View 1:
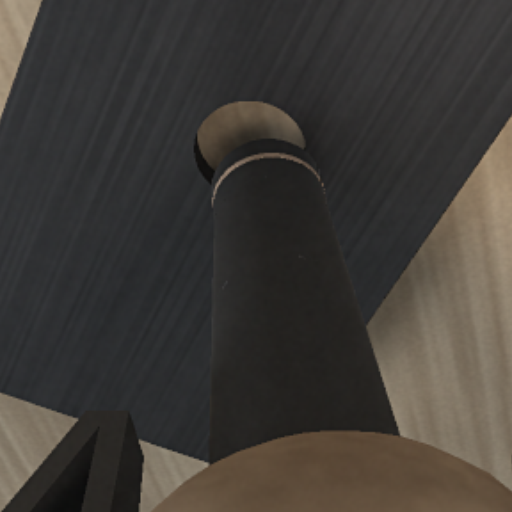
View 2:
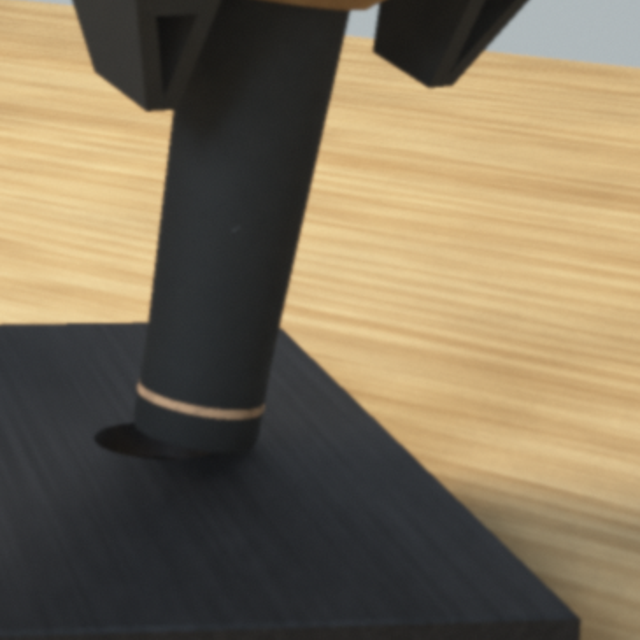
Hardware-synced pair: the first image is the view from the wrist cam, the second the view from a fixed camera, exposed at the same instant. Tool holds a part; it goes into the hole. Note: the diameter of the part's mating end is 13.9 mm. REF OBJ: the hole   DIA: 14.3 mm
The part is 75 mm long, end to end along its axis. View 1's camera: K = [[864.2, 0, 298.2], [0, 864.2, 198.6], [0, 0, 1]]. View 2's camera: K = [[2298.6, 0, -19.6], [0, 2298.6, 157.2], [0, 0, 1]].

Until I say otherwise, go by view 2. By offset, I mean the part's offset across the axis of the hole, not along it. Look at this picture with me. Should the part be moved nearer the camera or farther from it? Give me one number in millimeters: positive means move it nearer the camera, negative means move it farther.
-1.6 mm
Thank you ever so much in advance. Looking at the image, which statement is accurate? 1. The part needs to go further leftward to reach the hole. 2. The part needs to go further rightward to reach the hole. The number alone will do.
1
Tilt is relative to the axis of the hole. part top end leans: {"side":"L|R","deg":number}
{"side":"R","deg":7.5}
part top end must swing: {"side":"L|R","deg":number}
{"side":"L","deg":7.5}
